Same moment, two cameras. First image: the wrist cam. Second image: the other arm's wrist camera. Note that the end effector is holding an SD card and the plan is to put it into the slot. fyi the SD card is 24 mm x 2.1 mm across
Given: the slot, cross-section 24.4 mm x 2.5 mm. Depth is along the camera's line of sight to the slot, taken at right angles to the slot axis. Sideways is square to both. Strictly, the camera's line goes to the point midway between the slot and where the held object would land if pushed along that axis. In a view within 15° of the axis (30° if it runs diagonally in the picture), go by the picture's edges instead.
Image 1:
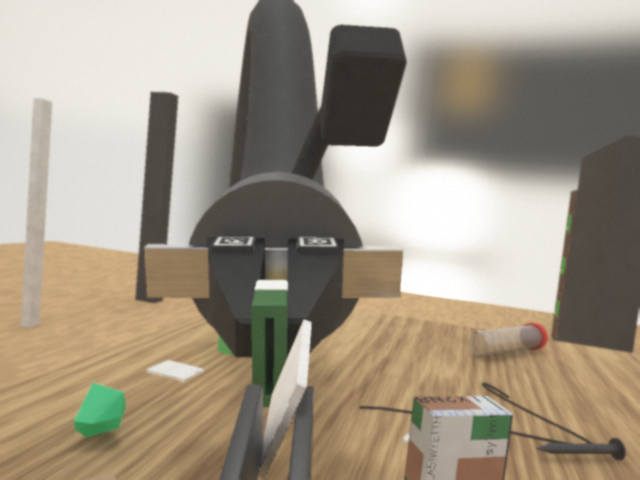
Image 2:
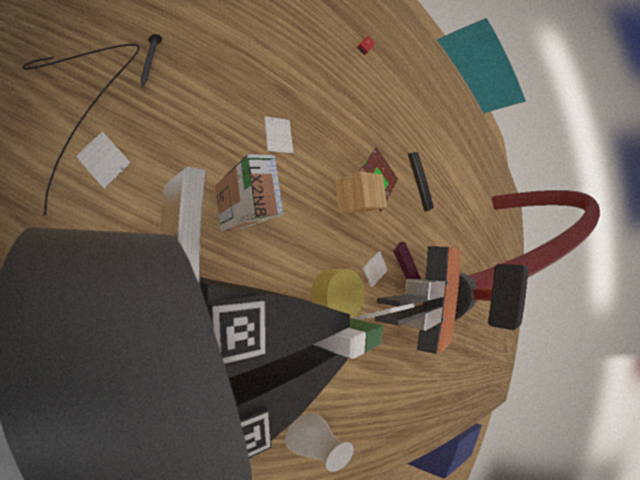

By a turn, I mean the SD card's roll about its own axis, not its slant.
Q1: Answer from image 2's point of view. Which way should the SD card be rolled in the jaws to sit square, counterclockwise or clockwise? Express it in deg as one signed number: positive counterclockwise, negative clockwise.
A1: -21
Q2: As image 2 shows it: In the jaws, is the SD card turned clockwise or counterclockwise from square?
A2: counterclockwise
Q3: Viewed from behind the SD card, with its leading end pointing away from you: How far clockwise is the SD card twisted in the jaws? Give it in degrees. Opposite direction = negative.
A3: 21
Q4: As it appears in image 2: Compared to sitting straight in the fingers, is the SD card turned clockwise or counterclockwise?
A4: counterclockwise
